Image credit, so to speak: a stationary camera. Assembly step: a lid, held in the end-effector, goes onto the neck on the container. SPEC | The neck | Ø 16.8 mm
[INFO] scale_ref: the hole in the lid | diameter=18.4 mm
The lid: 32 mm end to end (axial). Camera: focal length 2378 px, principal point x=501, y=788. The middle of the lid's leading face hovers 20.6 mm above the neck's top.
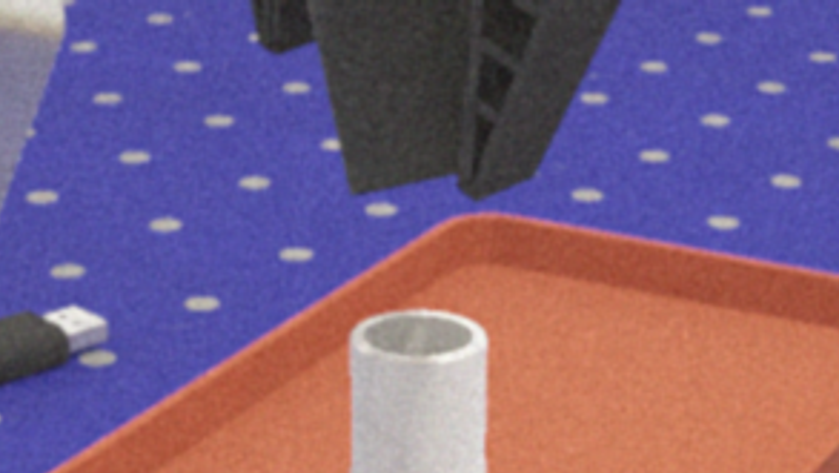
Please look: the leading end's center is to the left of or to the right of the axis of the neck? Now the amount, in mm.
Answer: right, 2.2 mm

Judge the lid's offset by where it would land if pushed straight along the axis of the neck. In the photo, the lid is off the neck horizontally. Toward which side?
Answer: The right side

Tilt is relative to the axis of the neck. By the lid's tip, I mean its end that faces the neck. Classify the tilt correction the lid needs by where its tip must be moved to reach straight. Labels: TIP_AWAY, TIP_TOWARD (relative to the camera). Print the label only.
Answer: TIP_AWAY

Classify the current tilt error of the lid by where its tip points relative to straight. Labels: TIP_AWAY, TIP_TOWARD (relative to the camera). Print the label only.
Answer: TIP_TOWARD

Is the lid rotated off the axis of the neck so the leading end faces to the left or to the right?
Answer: right

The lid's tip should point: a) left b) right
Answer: a

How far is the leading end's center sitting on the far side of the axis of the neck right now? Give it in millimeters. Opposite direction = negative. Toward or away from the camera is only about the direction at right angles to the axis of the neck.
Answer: -2.4

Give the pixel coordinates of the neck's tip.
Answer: x=418, y=335

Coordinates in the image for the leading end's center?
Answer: x=437, y=177

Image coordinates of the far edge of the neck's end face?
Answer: x=418, y=310

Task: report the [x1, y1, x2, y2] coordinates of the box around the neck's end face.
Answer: [351, 310, 486, 361]

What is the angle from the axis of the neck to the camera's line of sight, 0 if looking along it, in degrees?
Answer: 68 deg

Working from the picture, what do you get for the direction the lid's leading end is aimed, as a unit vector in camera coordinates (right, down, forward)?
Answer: [0.20, 0.94, 0.26]

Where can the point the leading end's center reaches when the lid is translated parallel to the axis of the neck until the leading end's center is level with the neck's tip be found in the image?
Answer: x=436, y=342

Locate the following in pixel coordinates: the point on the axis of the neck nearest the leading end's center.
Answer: x=419, y=171
